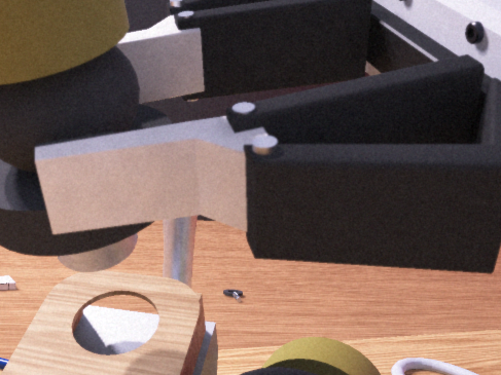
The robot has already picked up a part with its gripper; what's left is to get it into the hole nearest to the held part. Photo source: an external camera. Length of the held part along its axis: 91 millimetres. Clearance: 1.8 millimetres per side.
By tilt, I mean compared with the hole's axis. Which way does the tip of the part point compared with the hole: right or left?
Right

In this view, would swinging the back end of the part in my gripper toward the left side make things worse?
Yes

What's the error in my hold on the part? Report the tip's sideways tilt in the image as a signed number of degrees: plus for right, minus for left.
3°

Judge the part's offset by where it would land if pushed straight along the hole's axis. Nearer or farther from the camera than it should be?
farther

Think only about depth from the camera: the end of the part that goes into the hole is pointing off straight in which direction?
Toward the camera

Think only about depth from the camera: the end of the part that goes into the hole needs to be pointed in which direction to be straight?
Away from the camera
